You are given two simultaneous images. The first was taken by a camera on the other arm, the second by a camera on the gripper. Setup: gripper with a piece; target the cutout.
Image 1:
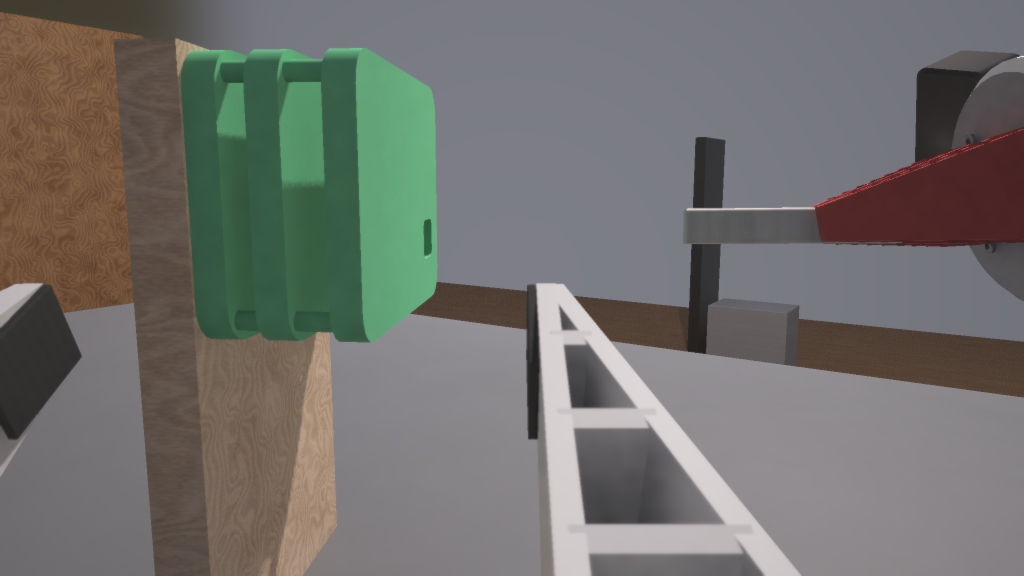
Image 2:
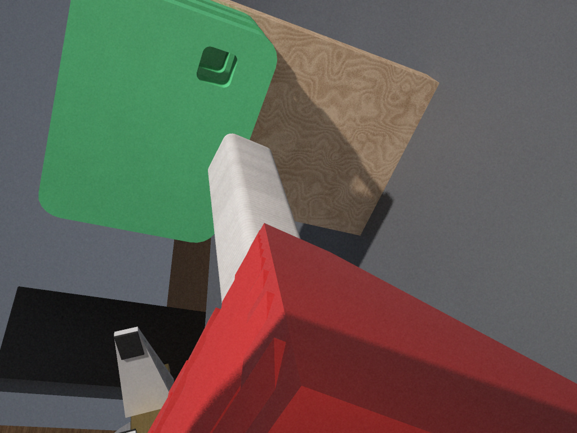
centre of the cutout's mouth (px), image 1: (427, 238)
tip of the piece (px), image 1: (684, 226)
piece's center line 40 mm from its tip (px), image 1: (813, 225)
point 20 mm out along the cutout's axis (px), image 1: (487, 238)
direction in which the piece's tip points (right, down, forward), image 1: [-0.99, 0.00, 0.14]
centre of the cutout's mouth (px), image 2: (217, 67)
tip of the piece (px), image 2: (239, 162)
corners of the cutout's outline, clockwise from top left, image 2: (204, 44), (239, 56), (228, 89), (194, 79)
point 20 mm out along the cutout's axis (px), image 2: (223, 85)
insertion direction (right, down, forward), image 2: [-0.21, -0.53, 0.82]
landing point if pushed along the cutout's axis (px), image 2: (207, 56)
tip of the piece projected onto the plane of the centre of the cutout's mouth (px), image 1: (429, 224)

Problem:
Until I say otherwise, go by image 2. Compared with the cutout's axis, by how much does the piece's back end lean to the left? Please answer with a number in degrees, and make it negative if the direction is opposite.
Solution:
2

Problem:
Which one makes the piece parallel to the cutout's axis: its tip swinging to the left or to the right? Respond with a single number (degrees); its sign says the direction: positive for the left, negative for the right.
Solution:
2

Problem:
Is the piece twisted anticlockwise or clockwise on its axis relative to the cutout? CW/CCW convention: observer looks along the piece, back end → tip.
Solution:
clockwise

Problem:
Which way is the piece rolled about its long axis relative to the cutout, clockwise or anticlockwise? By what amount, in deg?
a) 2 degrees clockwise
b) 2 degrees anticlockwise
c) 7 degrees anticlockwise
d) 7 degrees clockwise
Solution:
d

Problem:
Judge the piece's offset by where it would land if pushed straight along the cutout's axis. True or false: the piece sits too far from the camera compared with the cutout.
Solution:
False

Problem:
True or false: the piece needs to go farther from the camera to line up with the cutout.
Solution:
True
